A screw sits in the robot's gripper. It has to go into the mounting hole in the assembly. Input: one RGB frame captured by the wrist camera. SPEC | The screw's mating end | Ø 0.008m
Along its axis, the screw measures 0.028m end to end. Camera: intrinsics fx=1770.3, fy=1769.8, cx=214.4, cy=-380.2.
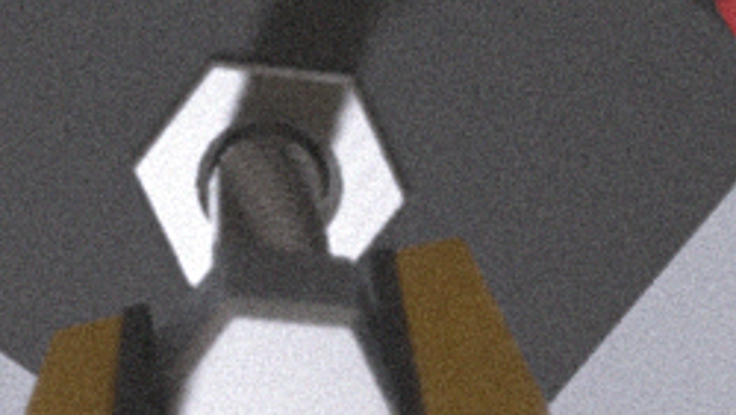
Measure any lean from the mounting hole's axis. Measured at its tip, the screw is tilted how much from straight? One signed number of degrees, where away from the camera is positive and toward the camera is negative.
+2°
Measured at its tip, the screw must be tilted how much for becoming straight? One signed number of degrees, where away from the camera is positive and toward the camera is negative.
-2°
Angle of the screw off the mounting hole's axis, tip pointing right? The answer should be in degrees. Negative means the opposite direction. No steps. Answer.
-3
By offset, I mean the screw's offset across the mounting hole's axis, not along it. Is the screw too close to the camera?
Yes.
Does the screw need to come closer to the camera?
No.
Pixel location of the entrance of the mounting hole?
(269, 184)
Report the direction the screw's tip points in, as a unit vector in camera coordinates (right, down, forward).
[0.00, -0.13, 0.99]
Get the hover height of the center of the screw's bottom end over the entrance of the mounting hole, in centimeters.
0.17
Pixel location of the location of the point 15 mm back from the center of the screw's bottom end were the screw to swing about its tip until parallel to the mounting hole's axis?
(262, 302)
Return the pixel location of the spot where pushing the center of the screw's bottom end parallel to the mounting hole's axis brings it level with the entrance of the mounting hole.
(266, 173)
